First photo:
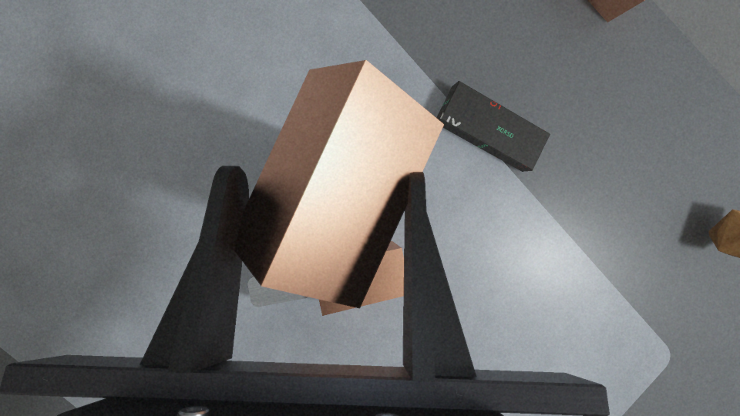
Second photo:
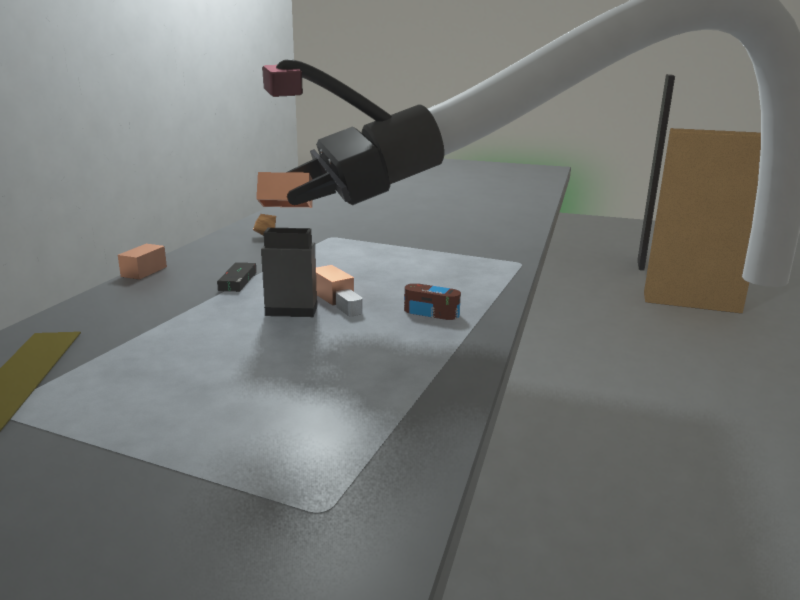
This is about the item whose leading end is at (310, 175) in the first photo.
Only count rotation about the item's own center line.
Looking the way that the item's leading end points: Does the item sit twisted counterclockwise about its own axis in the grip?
no
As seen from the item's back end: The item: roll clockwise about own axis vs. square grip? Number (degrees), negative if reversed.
28
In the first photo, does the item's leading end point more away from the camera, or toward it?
away
